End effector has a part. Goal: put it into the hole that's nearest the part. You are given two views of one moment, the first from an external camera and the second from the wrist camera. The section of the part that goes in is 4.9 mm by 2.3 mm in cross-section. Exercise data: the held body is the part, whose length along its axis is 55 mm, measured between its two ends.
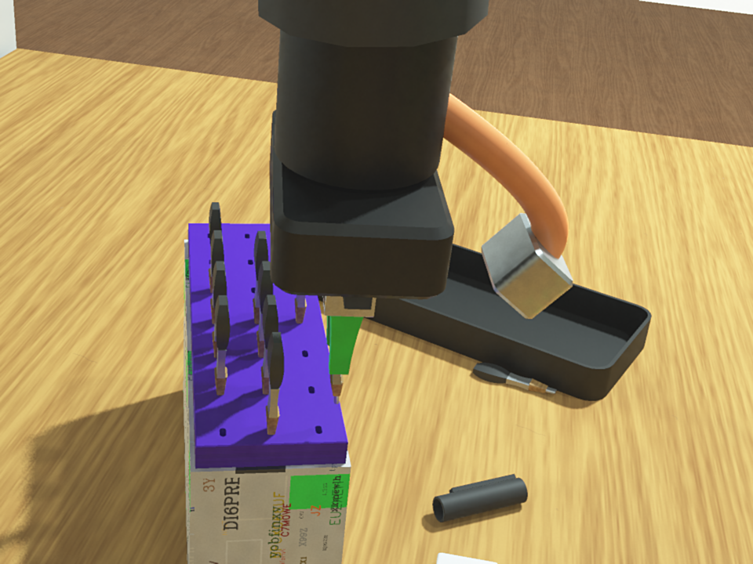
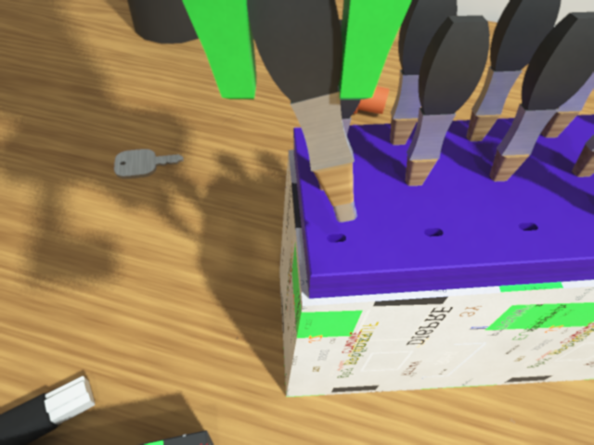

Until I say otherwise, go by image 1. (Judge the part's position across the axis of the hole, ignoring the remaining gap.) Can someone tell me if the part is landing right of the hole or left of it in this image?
It's landing right of it.
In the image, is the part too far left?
No
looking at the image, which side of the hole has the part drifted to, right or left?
right
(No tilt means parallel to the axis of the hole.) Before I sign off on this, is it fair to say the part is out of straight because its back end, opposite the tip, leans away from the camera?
No
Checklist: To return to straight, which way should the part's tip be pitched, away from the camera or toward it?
The tip should be pitched 16° toward the camera.
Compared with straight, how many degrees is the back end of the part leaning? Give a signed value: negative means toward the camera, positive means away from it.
-16°
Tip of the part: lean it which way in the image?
Left
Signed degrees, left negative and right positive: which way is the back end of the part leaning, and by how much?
-3°
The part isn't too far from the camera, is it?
Yes, it is.
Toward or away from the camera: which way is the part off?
Away from the camera
